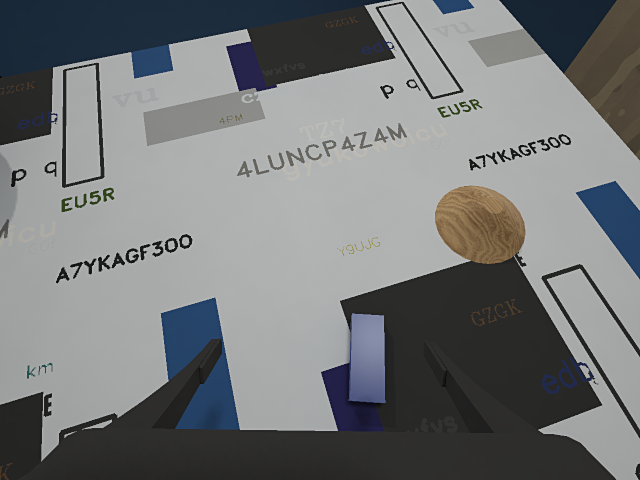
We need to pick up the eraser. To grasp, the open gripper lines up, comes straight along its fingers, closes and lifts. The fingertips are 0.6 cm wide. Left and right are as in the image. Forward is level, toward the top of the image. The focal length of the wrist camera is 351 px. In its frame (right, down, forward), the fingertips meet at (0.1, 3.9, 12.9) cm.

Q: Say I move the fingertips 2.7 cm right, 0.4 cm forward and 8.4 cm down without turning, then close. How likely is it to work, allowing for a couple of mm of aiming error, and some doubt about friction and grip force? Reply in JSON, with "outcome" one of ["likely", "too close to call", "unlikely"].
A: {"outcome": "too close to call"}
